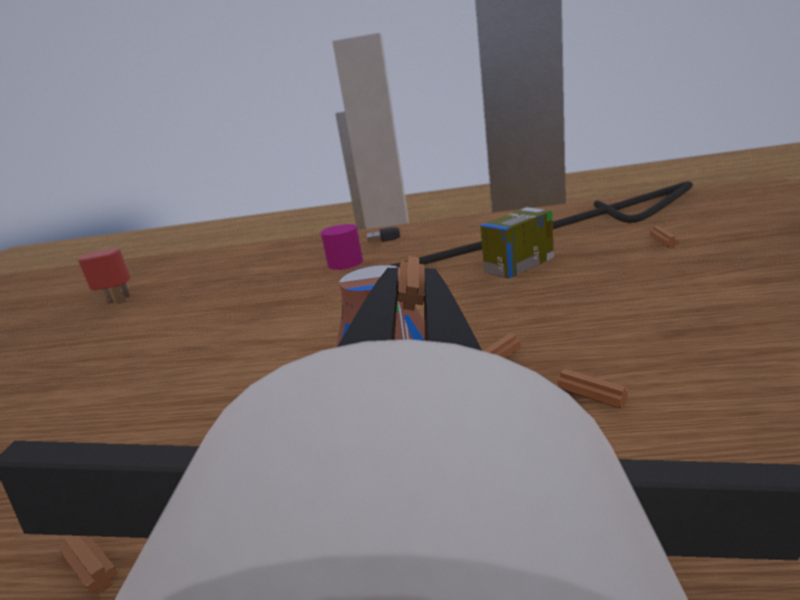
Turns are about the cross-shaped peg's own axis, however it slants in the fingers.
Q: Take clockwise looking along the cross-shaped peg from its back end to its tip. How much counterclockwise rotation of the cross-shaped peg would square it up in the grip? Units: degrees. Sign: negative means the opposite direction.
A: 9
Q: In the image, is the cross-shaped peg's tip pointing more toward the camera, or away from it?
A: Away
